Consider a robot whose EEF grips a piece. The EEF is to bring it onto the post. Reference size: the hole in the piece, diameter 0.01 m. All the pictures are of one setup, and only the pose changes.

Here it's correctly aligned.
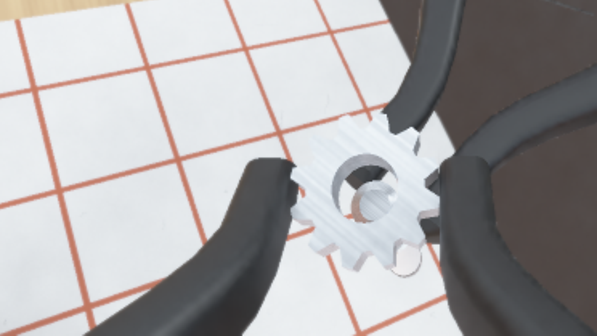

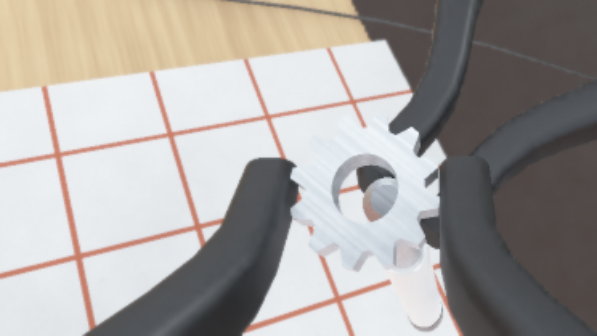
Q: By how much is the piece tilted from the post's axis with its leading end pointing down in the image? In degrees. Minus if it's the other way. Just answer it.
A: -6.9
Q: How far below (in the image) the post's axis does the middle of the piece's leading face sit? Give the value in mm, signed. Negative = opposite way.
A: 2

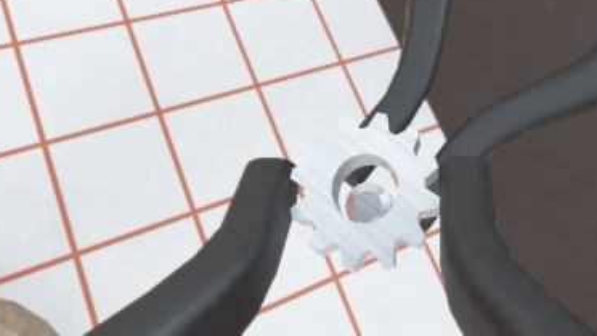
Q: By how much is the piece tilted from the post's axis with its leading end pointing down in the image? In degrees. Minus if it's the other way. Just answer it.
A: 5.0
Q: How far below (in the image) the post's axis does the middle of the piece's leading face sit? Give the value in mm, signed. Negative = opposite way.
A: -1

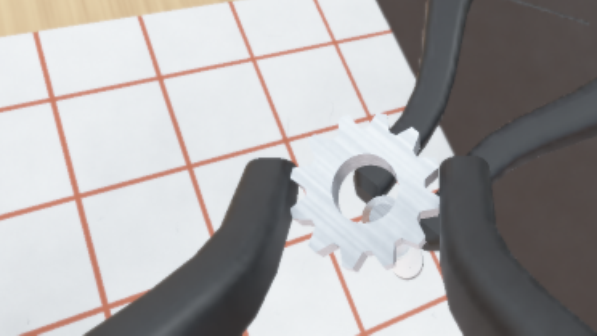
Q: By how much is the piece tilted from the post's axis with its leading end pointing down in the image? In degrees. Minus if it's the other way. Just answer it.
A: 0.0
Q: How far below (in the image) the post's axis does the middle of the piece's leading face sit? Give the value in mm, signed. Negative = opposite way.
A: 0

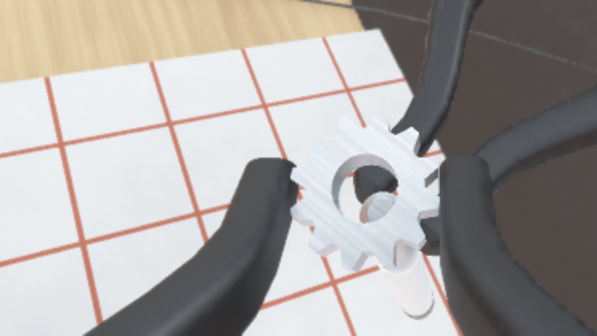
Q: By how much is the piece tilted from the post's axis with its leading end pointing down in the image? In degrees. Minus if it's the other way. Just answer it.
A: -5.1
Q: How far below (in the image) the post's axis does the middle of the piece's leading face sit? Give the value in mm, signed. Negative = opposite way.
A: 2

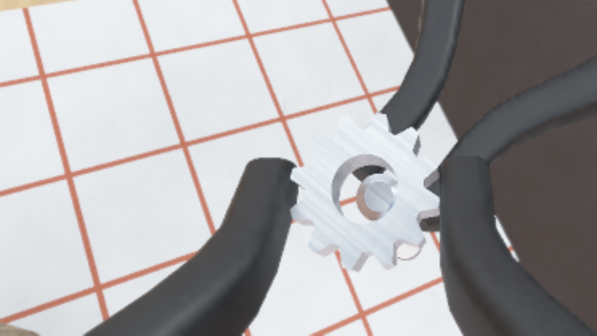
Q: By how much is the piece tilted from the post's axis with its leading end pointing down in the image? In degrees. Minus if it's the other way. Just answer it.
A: 1.0
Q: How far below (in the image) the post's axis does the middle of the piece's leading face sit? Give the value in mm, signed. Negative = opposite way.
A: 2

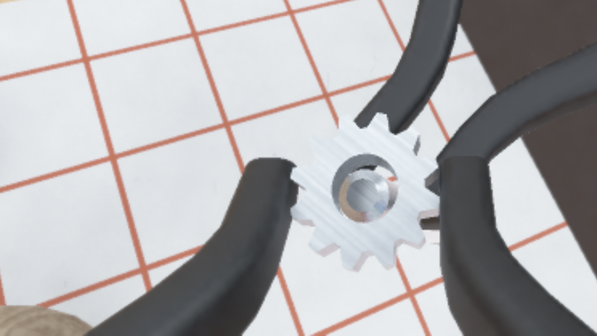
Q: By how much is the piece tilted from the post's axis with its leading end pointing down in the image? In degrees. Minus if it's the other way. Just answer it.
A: 3.6
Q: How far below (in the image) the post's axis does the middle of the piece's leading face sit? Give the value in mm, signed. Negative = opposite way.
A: 0

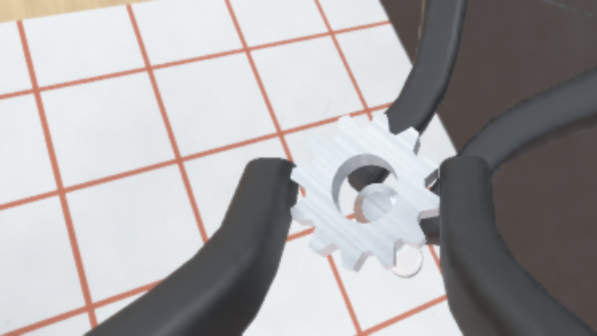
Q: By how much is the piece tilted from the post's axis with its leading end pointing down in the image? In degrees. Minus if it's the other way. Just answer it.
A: 0.0
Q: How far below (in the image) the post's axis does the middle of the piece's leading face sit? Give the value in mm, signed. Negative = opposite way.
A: 0
